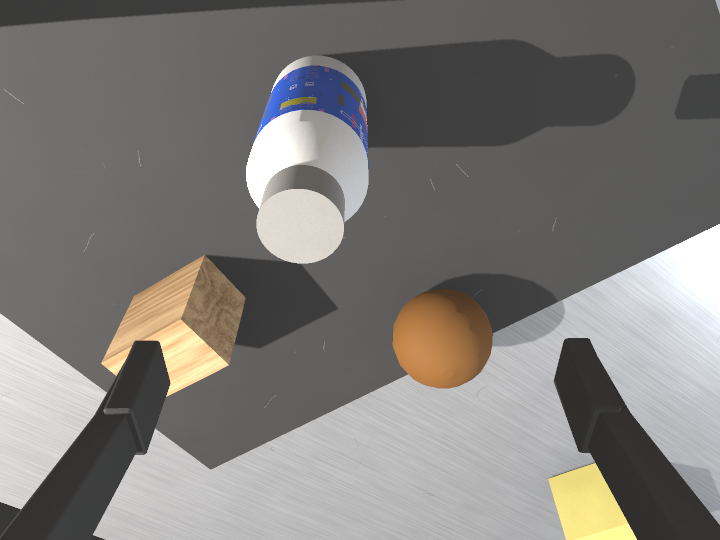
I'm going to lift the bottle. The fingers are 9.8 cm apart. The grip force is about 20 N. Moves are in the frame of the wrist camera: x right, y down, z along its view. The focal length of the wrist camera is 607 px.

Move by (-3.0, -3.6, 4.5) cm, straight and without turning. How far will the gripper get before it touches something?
All the way

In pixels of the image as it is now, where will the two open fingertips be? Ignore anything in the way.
(119, 229) and (421, 227)

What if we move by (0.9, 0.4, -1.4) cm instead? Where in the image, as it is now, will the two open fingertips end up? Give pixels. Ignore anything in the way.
(186, 390) and (619, 388)

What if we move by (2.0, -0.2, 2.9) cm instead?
(264, 341) and (592, 339)

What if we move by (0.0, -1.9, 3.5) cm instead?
(202, 282) and (520, 281)

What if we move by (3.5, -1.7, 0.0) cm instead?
(307, 293) and (699, 291)

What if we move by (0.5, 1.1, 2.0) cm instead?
(206, 390) and (552, 388)

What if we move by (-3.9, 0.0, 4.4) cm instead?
(88, 341) and (393, 340)
